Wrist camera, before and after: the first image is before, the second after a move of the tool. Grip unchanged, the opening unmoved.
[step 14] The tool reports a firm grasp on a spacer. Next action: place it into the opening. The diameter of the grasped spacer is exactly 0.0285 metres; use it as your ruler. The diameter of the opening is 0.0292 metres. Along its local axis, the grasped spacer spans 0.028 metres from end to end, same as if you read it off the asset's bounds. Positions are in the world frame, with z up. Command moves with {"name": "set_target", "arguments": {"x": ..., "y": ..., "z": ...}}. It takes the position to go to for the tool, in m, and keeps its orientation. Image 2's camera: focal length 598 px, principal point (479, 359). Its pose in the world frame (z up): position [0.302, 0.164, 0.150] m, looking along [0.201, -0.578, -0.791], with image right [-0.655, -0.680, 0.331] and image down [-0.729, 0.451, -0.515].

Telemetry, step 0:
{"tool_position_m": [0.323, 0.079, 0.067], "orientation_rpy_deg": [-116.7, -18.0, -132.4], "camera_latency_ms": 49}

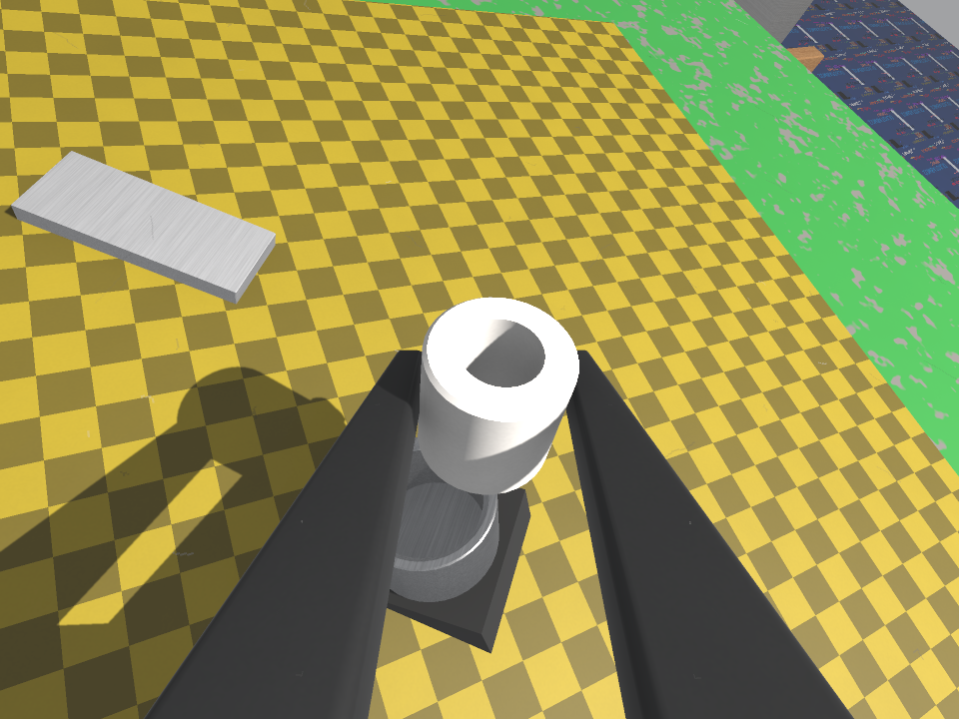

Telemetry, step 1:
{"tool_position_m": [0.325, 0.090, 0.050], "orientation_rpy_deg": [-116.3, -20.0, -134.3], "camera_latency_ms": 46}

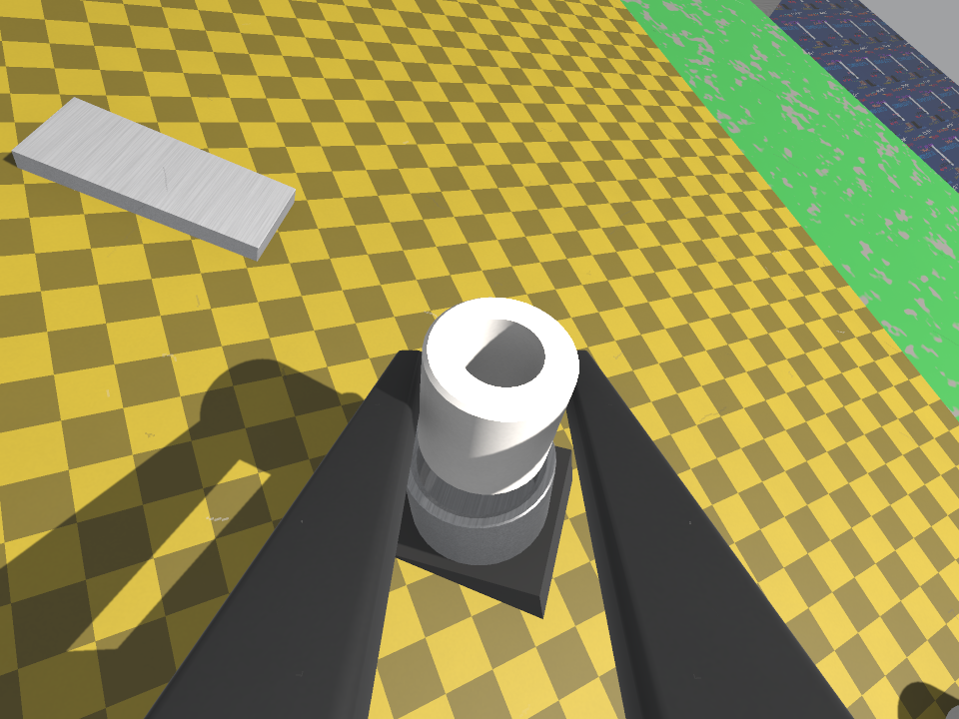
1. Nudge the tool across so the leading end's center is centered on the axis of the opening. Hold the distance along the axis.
{"name": "set_target", "arguments": {"x": 0.327, "y": 0.090, "z": 0.049}}

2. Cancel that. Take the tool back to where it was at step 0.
{"name": "set_target", "arguments": {"x": 0.323, "y": 0.079, "z": 0.067}}

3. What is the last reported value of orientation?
[-116.3, -20.0, -134.3]
